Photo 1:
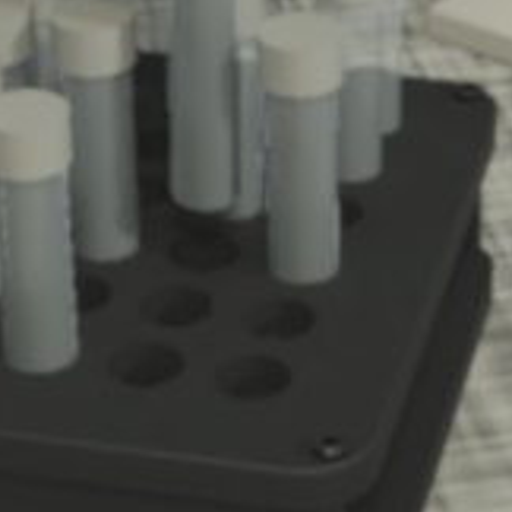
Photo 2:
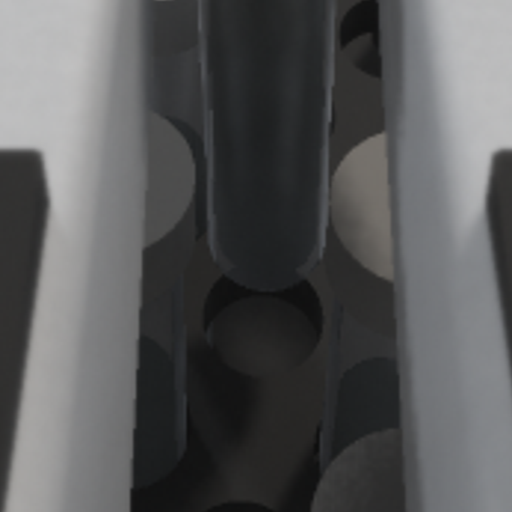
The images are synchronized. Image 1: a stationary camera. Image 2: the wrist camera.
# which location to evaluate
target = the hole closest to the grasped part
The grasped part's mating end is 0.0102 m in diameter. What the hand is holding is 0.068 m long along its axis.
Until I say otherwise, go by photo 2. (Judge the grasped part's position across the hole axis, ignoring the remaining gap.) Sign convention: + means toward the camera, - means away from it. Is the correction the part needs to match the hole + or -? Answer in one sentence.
The correction is +.
